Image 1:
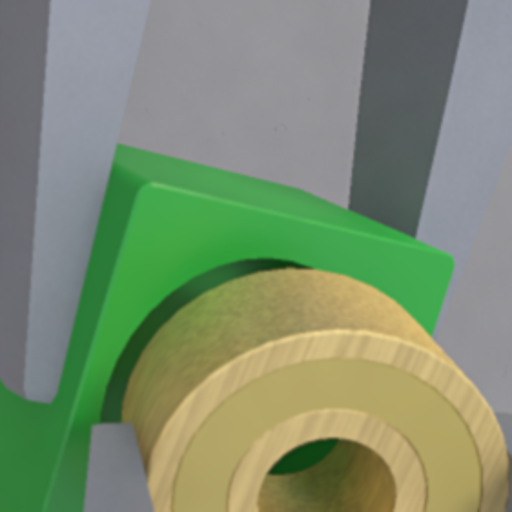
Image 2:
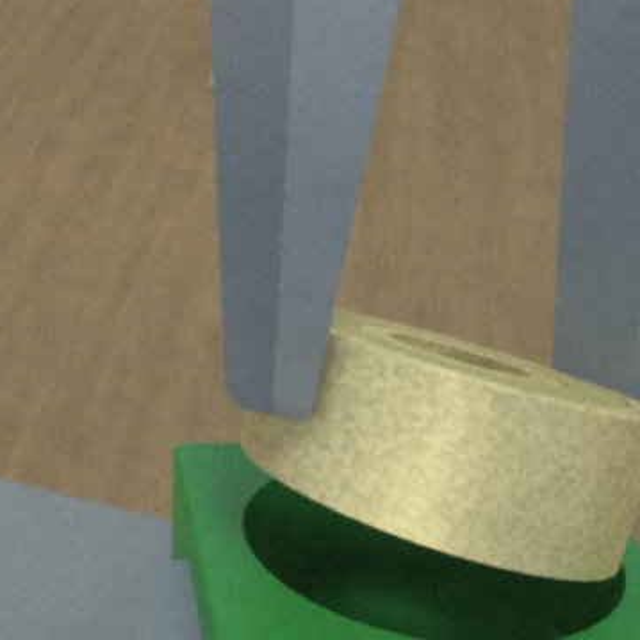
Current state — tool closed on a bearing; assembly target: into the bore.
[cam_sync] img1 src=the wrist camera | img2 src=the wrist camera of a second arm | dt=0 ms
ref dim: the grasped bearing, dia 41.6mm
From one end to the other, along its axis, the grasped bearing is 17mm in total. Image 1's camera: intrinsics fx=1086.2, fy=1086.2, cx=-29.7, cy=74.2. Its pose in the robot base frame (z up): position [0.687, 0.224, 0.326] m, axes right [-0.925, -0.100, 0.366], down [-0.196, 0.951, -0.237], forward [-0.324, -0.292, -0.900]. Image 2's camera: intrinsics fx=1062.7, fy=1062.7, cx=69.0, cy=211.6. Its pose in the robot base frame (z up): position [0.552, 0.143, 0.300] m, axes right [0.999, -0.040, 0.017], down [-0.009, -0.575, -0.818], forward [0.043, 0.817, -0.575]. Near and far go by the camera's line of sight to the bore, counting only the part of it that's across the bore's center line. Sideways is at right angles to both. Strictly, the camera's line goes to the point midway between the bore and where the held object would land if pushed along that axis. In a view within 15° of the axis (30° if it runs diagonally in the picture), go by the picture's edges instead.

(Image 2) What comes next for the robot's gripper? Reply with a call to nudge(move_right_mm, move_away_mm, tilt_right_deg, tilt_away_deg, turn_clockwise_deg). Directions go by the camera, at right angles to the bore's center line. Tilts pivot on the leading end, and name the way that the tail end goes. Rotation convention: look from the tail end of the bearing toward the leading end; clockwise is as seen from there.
nudge(0.9, 2.1, -11, -13, 0)
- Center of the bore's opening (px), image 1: x=243, y=409
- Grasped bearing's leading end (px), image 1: x=283, y=420
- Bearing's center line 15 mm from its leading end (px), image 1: x=322, y=491
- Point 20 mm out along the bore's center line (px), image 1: x=336, y=486
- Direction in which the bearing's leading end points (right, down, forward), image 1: [-0.01, -0.23, 0.97]
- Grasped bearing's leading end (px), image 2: x=419, y=494
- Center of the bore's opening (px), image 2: x=424, y=536
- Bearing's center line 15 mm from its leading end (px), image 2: x=454, y=367
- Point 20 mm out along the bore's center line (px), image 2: x=436, y=373
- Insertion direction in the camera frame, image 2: [0.00, 0.98, 0.21]
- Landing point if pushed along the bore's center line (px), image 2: x=415, y=544
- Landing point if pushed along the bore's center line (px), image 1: x=257, y=399
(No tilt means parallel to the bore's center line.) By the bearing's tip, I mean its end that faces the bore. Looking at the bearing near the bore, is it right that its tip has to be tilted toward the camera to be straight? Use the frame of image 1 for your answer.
Yes
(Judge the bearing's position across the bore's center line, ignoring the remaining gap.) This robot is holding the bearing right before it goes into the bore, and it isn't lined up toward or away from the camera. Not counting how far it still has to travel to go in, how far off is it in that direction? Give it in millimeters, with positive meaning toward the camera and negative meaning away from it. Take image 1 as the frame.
-0.7 mm
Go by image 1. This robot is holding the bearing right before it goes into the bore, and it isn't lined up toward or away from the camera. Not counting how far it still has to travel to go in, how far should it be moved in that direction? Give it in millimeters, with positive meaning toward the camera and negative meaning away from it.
+0.7 mm
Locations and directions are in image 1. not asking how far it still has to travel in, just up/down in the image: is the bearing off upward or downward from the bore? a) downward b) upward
b
